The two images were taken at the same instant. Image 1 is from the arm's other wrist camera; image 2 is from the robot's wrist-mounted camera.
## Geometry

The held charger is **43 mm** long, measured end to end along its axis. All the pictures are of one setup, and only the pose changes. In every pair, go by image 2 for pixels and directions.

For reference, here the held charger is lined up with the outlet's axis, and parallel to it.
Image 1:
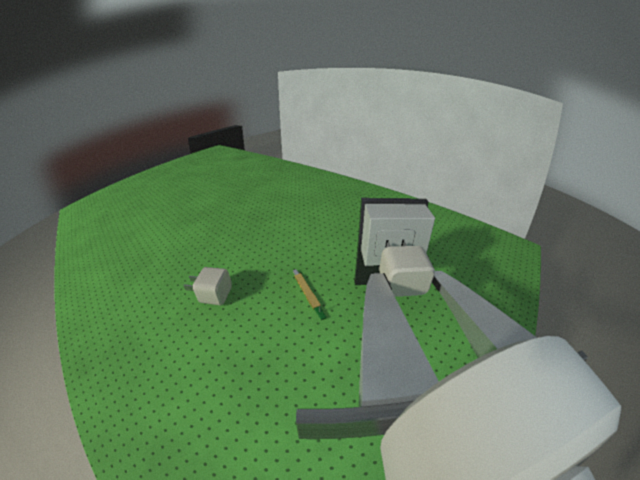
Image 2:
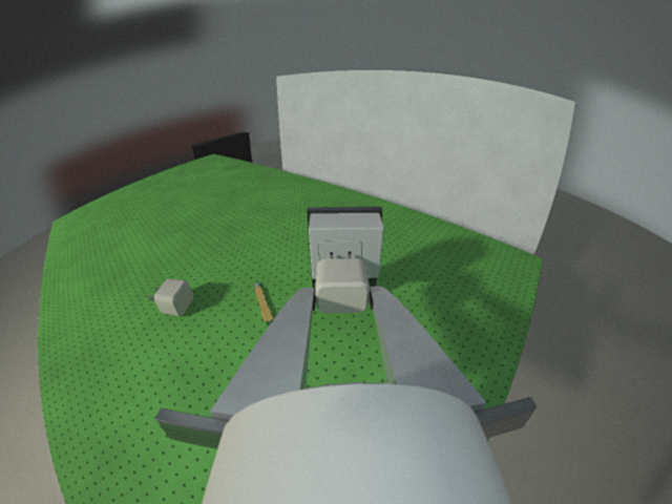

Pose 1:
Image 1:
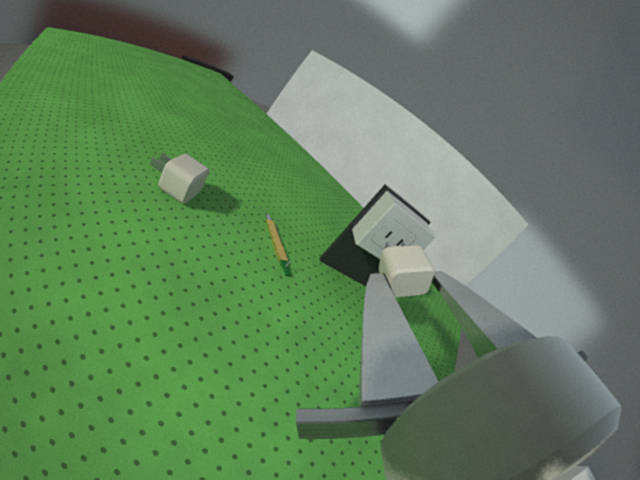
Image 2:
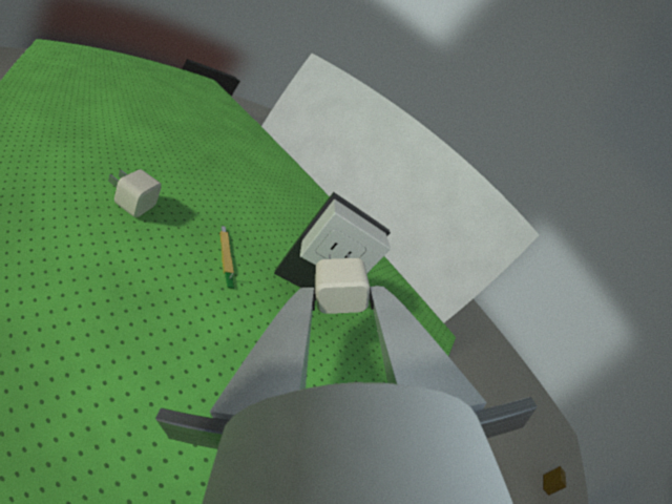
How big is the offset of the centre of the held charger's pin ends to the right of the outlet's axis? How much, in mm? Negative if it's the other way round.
-2

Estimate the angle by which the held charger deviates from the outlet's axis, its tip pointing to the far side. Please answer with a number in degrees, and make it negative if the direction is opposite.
-1.3

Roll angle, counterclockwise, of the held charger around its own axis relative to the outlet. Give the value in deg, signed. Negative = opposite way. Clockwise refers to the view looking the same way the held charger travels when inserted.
36.5

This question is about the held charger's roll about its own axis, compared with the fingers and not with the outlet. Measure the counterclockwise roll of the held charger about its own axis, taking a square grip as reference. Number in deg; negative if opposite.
0.0
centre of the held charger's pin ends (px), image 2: [338, 257]

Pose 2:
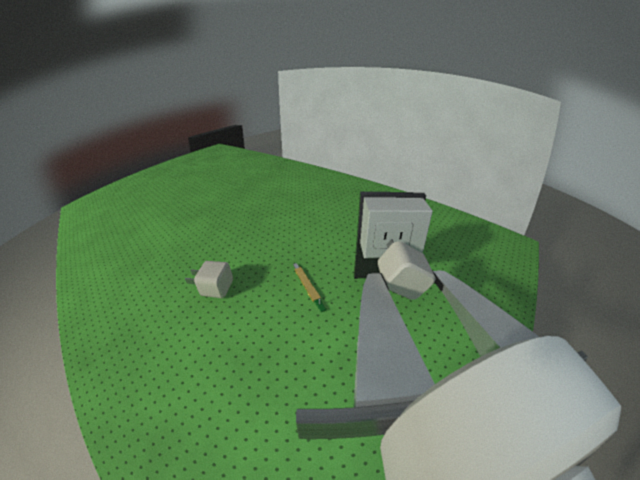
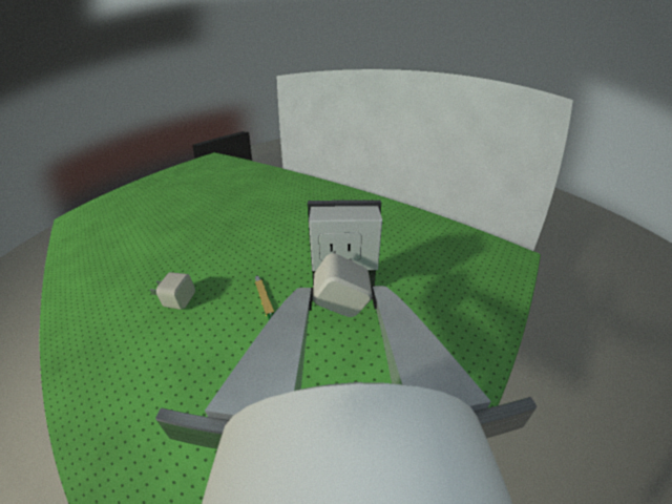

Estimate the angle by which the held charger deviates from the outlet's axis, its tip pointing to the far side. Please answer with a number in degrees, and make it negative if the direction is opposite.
0.0

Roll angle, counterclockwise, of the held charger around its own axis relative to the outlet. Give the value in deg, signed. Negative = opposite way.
-31.0

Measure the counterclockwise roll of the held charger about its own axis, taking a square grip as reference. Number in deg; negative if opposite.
-31.0
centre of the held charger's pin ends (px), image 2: [340, 257]

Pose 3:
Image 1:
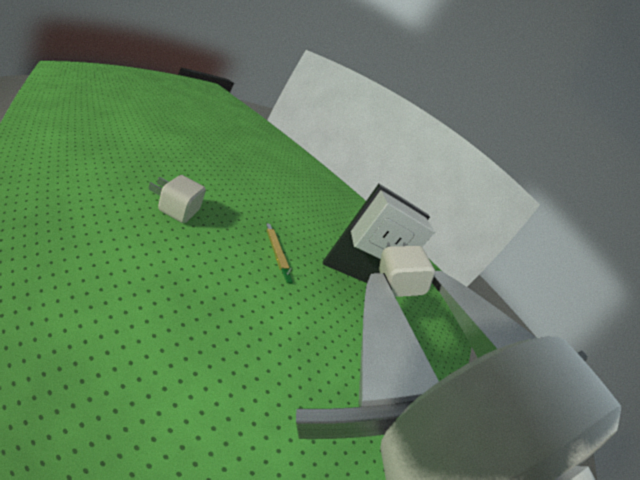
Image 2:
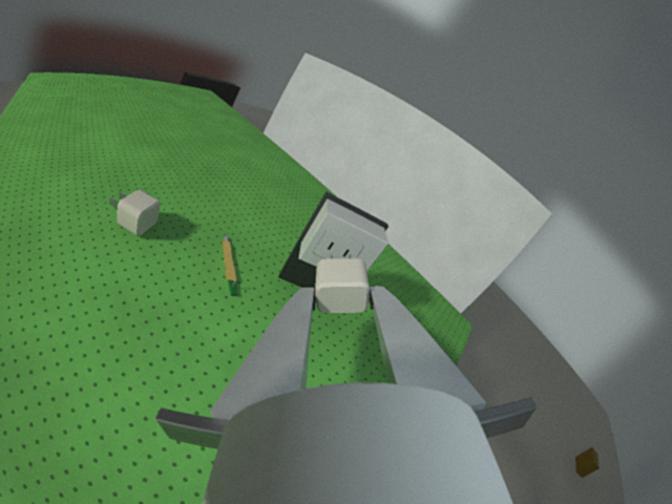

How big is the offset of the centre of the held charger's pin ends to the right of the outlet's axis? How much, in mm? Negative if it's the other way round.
1

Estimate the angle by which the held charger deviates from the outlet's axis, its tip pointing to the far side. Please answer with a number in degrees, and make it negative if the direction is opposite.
0.0

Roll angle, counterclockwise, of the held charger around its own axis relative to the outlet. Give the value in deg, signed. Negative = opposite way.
30.1

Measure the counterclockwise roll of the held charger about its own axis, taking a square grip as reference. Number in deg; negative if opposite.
0.0
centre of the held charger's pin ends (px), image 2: [340, 257]

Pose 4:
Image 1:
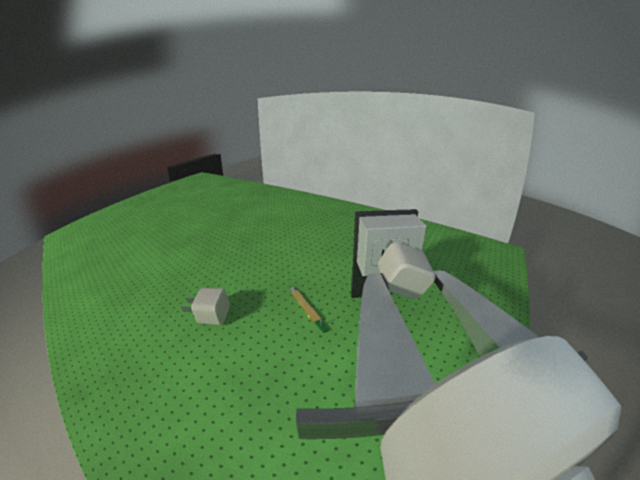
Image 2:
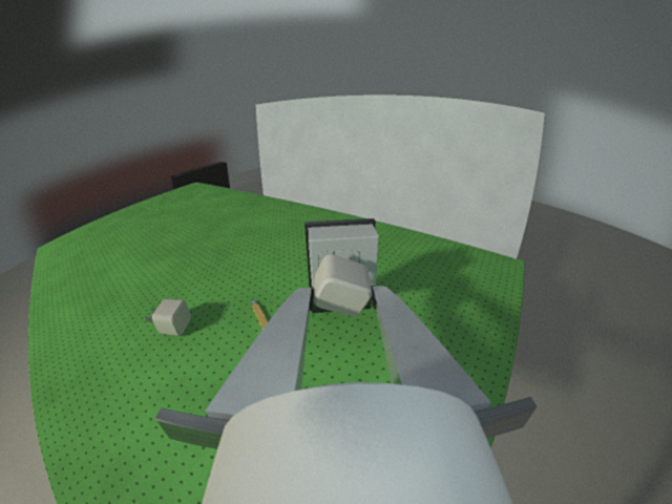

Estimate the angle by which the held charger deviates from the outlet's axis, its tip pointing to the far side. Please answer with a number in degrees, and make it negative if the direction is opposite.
-4.6

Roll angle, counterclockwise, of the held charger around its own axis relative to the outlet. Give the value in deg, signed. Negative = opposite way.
-23.8

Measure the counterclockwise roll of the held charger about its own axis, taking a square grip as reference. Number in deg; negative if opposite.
-23.8
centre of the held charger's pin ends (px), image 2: [340, 257]
